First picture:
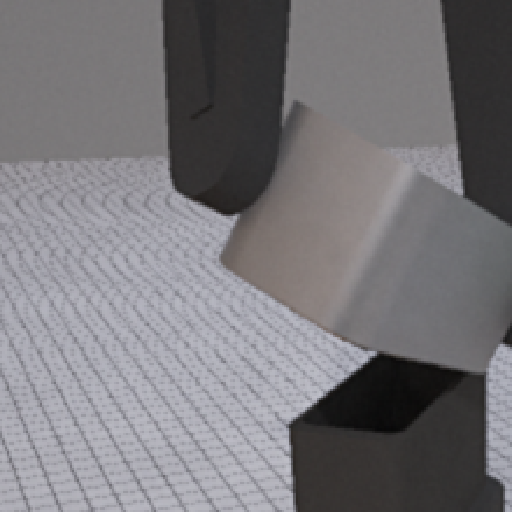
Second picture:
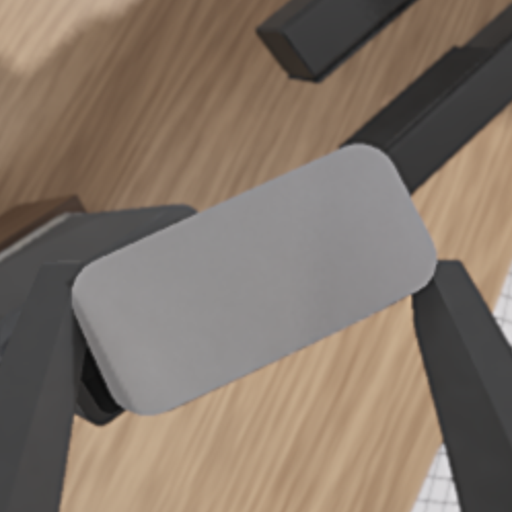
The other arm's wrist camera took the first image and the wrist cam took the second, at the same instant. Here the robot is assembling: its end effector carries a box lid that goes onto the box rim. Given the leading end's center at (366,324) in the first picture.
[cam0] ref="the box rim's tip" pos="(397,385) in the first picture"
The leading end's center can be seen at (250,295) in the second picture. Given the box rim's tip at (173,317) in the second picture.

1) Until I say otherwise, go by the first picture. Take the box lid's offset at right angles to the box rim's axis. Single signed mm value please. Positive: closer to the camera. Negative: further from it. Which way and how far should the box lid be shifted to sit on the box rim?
-6.5

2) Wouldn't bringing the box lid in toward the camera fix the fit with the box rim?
No

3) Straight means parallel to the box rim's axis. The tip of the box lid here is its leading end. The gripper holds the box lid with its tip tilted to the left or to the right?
The tip is tilted to the left.

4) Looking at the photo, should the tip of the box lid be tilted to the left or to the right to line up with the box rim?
To the right.

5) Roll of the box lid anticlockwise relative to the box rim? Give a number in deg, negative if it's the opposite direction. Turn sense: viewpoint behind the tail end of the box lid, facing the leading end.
-9.2

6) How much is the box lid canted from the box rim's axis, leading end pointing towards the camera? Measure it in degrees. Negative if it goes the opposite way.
8.7

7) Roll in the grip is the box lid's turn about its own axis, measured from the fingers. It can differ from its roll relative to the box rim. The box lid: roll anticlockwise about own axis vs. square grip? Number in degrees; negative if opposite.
24.8

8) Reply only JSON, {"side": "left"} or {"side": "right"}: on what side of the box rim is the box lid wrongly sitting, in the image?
{"side": "left"}
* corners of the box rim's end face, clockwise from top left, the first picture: (281,428), (394,339), (491,349), (401,443)
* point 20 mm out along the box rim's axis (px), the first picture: (392,210)
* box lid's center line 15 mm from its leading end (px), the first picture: (431,198)
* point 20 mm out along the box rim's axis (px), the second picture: (249,331)
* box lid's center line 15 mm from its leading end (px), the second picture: (255,278)
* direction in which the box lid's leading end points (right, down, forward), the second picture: [0.00, 0.17, 0.99]
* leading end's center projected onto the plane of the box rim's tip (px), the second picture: (216,292)
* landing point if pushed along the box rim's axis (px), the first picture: (369,404)

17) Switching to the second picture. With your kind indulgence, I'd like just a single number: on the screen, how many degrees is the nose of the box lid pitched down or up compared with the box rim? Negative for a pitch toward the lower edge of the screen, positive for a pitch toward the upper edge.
-6.3°

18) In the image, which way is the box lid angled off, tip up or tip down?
Tip down
